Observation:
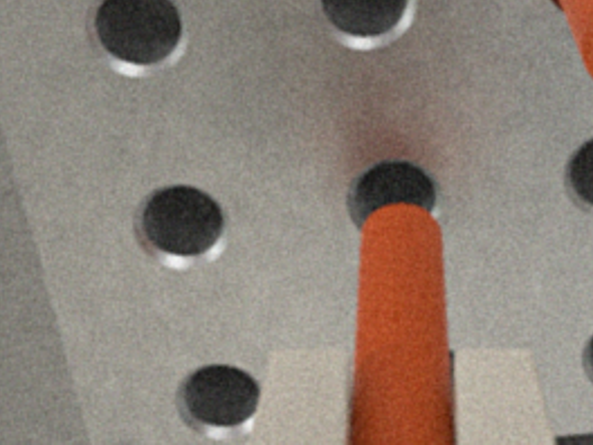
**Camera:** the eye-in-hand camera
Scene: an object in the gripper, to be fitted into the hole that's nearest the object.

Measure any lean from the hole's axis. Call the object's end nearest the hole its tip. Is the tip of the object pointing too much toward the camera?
Yes

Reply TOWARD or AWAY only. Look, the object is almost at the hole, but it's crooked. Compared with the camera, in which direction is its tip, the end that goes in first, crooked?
TOWARD

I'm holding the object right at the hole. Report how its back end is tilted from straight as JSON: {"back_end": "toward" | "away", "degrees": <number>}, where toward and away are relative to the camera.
{"back_end": "away", "degrees": 4}

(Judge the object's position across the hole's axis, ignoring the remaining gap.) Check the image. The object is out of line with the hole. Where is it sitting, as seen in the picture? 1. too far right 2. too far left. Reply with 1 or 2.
1

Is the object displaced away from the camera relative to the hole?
Yes

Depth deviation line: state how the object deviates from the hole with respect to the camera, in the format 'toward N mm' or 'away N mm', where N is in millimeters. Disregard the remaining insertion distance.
away 3.1 mm

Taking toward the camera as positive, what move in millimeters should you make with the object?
3.1 mm
